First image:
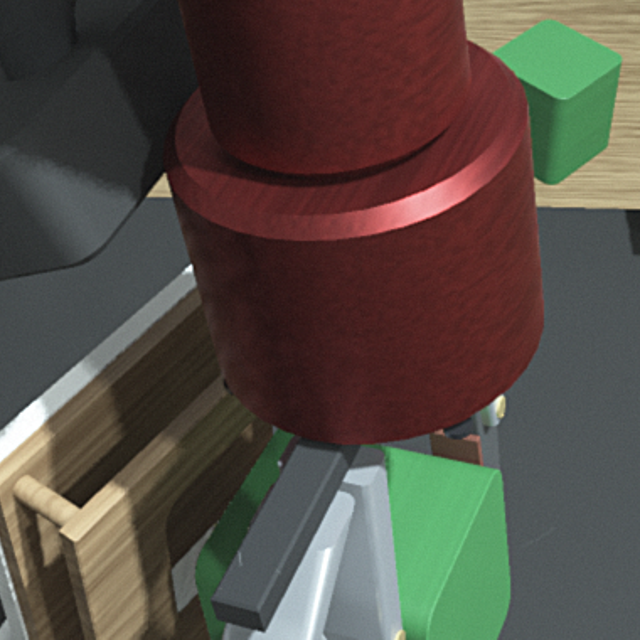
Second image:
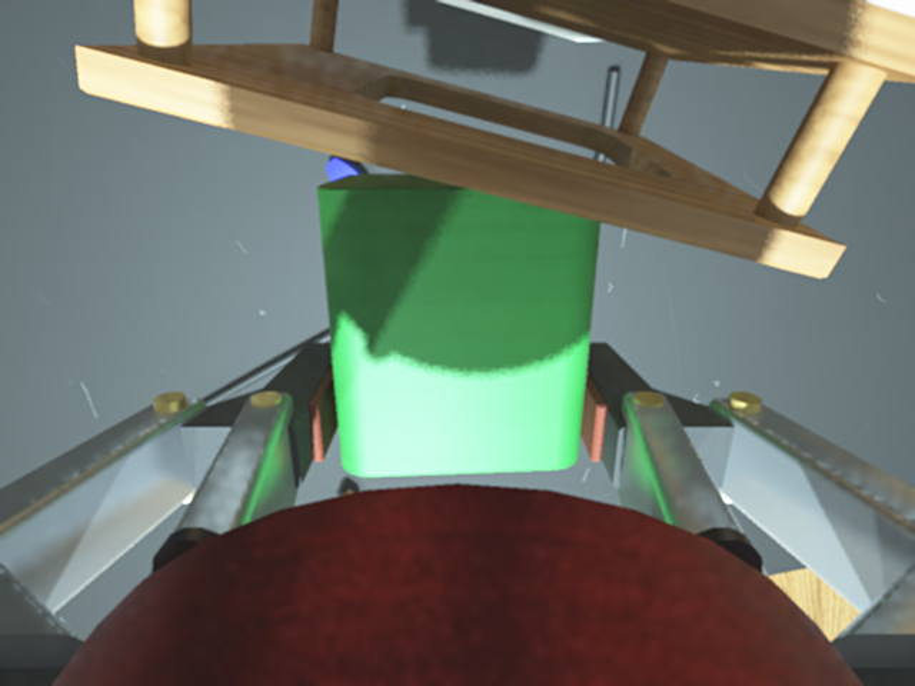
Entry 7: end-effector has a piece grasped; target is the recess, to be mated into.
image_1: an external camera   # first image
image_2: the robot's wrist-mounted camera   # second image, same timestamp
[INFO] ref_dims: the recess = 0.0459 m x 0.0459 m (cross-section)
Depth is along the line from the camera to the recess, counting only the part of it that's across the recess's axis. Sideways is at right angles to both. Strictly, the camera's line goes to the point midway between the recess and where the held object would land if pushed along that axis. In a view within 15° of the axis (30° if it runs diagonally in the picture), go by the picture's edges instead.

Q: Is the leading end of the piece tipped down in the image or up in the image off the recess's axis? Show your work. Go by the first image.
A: Leading end at (257,558)
30 mm back along its center line: (384,590)
If it were straight, that would be at (369,630)
The difference has a component of 41.8 px up in the image
At about 4.88 px/mm, that's 41.8 / 4.88 = 8.6 mm
Its back end leans asin(8.6 / 30) = 17° that way, so its leading end points down in the image
=> down

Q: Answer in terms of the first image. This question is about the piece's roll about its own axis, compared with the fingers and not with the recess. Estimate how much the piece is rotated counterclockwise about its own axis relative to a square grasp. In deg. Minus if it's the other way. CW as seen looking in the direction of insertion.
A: -4

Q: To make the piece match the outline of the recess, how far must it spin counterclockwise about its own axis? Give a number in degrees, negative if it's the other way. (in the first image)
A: 4
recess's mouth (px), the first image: (241,504)
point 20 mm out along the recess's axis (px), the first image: (313,549)
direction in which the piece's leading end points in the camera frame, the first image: [-0.92, -0.14, 0.37]
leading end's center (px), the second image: (455,178)
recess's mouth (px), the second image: (502,142)
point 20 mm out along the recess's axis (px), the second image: (473,250)
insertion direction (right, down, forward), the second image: [0.24, -0.84, -0.49]
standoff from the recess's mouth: 9.1 mm
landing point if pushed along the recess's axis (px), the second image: (467,128)
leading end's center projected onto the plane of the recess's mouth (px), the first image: (224,538)

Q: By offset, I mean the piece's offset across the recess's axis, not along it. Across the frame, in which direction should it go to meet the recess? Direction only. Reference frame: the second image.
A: right

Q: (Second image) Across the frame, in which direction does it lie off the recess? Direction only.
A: left
